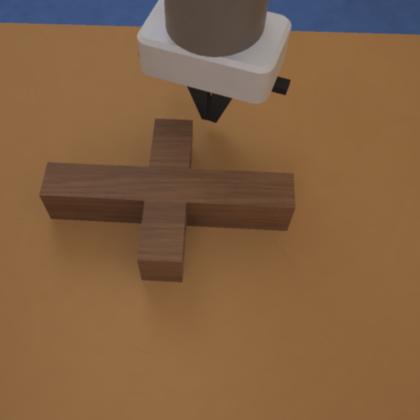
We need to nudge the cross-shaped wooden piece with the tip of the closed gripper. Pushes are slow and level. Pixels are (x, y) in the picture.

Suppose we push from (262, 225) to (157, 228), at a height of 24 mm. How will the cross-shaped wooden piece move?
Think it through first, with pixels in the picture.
In the picture, it goes mostly left.
The center of mass is at (168, 196). Projected to the push's height, it's at (167, 189).
The push's line passes below the center of mass.
Pushing left, below the center of mass, turns it clockwise.
Answer: It slides, and turns clockwise by about 20° (seen from above).
